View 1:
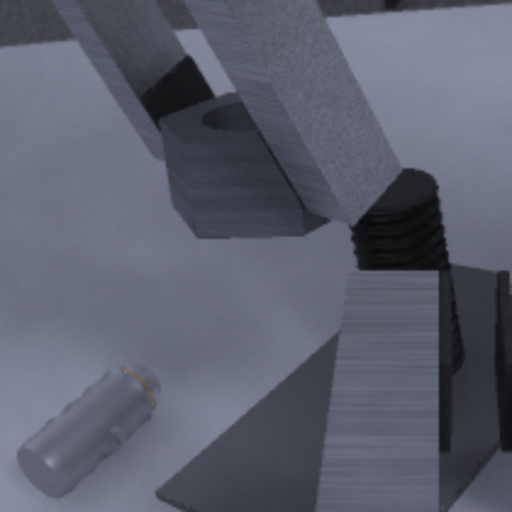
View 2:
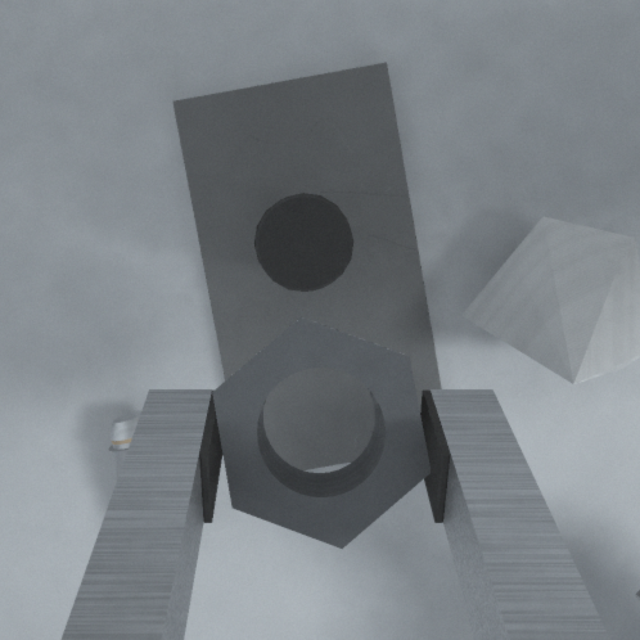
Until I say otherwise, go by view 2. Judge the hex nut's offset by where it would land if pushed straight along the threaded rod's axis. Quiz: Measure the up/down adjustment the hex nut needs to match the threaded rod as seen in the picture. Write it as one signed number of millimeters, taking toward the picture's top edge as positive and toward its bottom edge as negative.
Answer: +31.4 mm
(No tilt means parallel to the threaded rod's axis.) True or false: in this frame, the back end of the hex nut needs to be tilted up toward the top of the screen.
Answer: False
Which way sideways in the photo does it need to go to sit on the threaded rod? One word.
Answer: left
